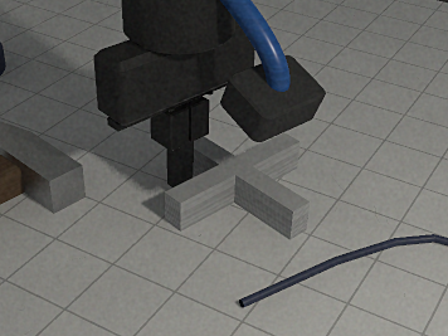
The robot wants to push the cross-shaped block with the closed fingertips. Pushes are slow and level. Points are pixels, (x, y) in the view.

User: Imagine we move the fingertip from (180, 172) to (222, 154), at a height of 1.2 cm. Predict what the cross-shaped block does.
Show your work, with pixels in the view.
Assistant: In the view, it goes mostly right.
The center of mass is at (235, 179).
The push's line passes above the center of mass.
Pushing right, above the center of mass, turns it clockwise.
Answer: It slides, and turns clockwise by about 25° (seen from above).
